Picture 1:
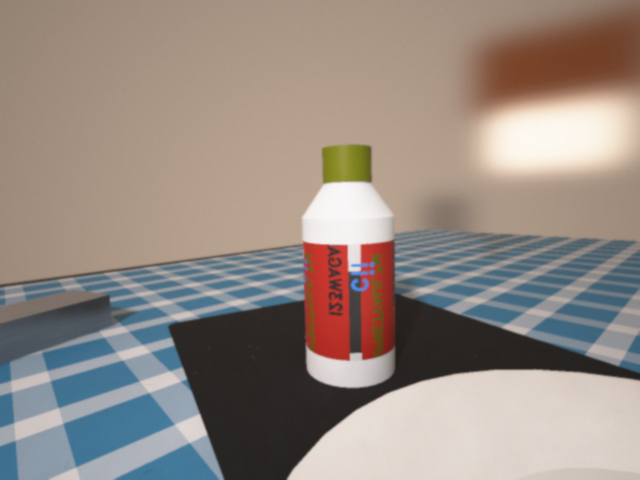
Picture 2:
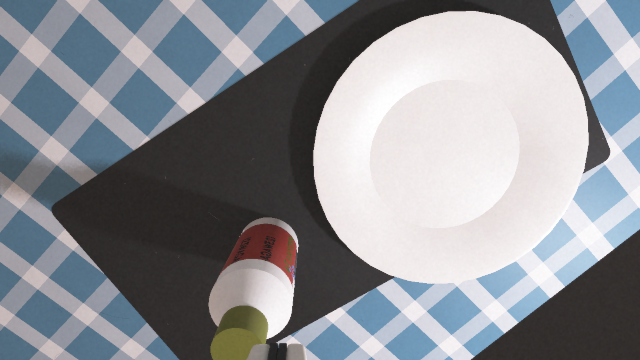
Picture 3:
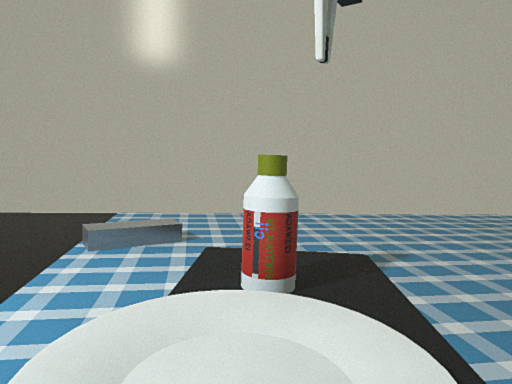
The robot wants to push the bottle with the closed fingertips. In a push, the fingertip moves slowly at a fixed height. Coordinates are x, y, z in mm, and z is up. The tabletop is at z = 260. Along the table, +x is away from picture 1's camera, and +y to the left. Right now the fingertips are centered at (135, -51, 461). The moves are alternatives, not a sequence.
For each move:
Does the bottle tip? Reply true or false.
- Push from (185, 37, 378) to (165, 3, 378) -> true
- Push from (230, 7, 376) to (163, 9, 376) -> true
